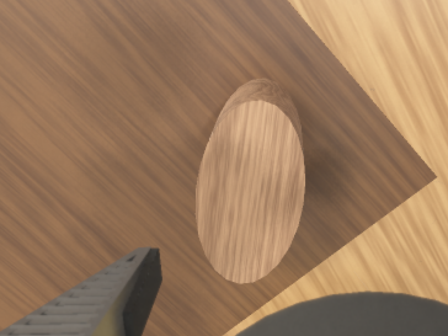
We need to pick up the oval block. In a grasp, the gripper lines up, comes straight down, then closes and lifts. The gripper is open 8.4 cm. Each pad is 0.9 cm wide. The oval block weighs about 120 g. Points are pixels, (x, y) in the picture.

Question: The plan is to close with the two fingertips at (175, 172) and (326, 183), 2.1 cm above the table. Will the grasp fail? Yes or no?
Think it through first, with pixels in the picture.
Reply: Way in: clear.
The fingers overlap it by 2.3 cm from their tips.
Width at the pads: 5.5 cm
Once gripped, the pads press on it head-on.
Weight: about 120 g
Center of mass: (252, 179), 0.1 cm horizontally from the middle of where it's gripped
The pads can hold that.
Answer: No
